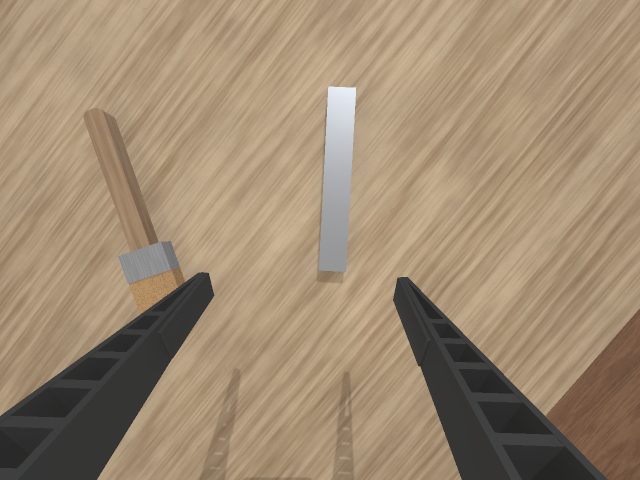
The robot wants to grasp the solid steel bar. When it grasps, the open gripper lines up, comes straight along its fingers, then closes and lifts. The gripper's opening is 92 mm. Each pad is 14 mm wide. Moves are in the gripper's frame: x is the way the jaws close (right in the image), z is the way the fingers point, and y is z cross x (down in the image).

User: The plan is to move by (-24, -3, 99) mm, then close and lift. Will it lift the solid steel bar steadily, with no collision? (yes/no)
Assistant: no
